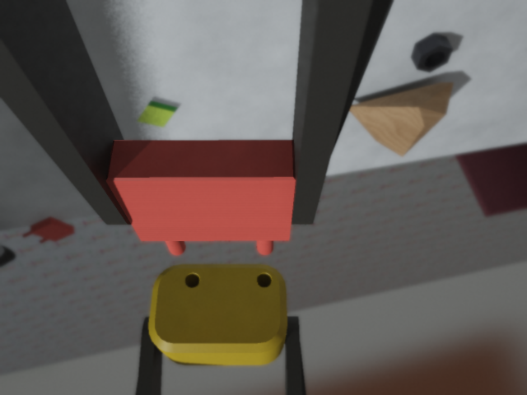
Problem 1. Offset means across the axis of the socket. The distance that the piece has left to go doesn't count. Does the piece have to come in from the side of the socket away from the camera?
No
